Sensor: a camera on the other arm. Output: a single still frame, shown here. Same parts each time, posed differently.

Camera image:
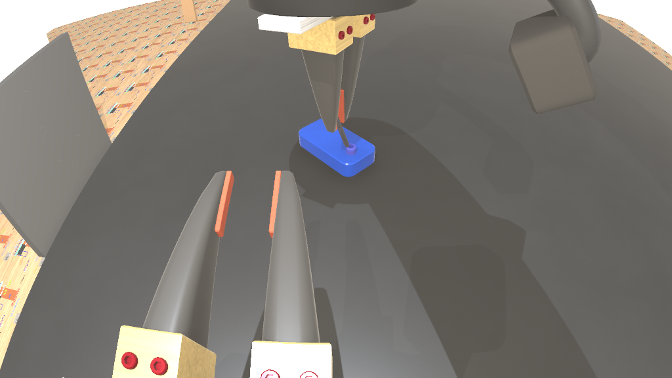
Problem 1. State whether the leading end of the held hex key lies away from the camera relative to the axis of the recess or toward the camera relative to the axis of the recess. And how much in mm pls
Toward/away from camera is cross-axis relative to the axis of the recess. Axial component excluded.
Toward, 1.8 mm
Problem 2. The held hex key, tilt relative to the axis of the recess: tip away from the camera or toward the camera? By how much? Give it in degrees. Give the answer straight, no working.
Away, 13.8 degrees
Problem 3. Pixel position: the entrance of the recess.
[351, 146]
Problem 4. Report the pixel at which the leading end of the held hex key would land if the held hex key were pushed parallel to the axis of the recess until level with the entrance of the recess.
[347, 147]
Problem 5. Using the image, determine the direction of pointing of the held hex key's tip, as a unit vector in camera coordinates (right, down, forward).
[0.27, 0.51, 0.82]

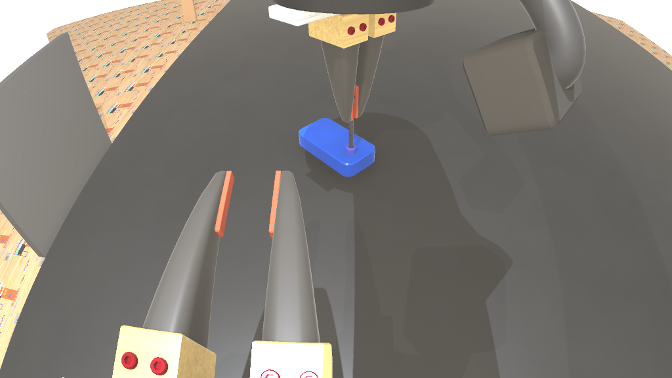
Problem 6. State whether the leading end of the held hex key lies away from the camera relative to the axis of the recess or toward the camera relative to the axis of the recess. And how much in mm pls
0.0 mm
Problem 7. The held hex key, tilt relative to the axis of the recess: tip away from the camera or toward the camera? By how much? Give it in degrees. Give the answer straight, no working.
0.0 degrees
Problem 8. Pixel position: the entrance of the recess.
[351, 146]
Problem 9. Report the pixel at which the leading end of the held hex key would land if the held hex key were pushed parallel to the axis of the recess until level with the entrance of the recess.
[351, 146]
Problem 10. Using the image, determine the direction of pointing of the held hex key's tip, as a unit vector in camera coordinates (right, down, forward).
[0.02, 0.71, 0.70]

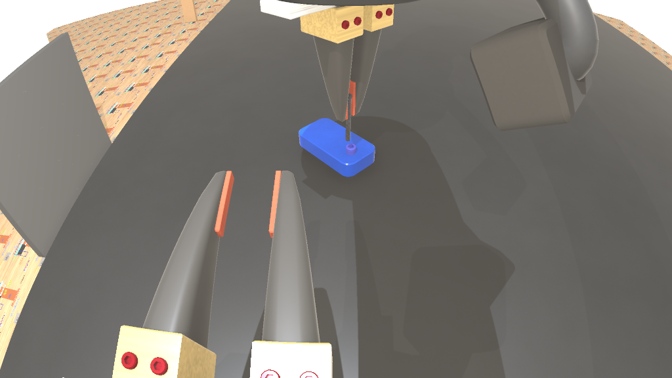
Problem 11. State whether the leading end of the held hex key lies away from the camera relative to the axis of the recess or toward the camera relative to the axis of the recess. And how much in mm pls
Toward, 0.9 mm
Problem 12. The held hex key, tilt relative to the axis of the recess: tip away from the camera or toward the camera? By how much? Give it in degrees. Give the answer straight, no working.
Away, 11.1 degrees
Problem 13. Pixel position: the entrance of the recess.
[351, 146]
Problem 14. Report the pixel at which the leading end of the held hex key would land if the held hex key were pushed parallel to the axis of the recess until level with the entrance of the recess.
[347, 147]
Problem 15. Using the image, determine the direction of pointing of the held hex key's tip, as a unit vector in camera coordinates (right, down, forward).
[0.01, 0.56, 0.83]

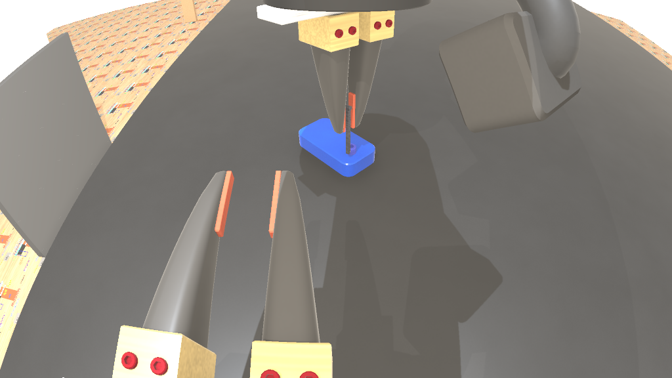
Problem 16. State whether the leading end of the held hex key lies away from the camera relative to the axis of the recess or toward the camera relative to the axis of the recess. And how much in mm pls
Toward, 7.2 mm
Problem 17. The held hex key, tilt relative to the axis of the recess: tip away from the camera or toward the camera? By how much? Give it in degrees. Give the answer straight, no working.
Away, 8.3 degrees
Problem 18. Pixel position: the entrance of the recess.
[351, 146]
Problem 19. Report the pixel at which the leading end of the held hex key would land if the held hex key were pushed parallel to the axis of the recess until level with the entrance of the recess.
[348, 153]
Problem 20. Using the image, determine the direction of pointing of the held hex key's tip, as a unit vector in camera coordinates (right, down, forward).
[0.02, 0.60, 0.80]

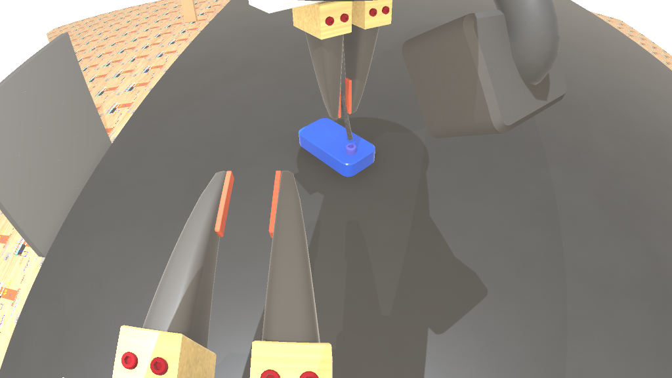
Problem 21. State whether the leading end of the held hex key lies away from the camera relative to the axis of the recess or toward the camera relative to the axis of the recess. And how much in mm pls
Toward, 2.8 mm
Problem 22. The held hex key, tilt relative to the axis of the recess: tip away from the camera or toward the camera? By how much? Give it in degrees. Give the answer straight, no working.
Away, 9.8 degrees
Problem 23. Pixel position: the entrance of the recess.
[351, 146]
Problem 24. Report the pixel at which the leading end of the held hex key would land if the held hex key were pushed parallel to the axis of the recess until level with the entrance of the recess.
[350, 148]
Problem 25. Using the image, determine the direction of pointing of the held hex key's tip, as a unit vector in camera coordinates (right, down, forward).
[0.17, 0.58, 0.80]
